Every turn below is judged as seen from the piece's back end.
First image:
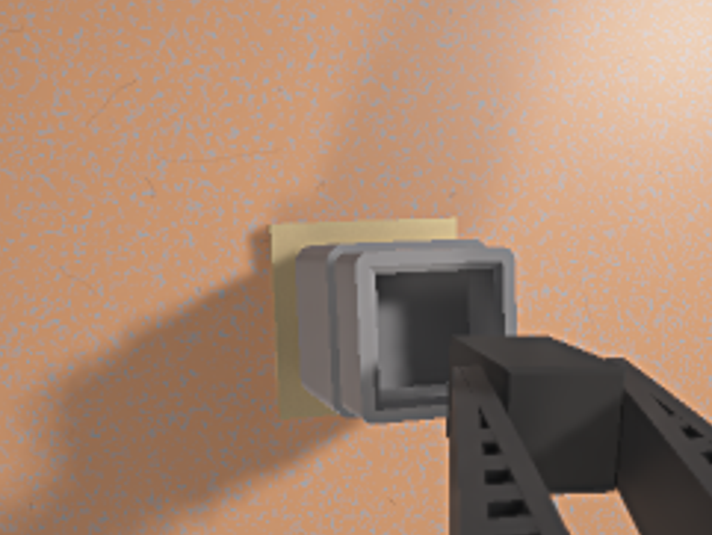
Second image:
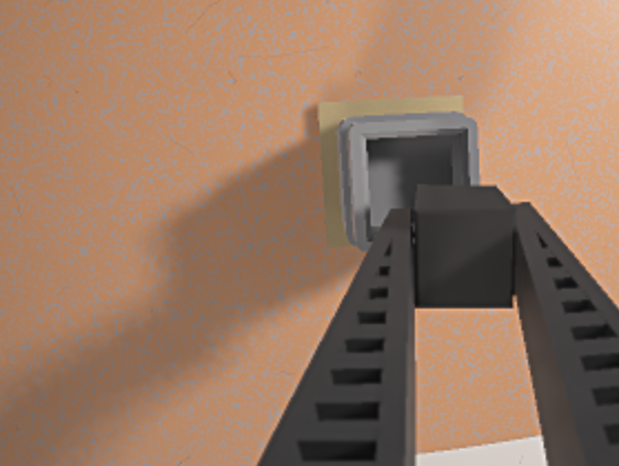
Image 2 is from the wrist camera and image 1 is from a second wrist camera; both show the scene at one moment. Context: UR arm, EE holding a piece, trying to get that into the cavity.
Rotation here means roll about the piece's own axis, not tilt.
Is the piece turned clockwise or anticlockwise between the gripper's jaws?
clockwise

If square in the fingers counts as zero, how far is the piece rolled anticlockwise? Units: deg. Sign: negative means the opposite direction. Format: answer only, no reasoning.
-3
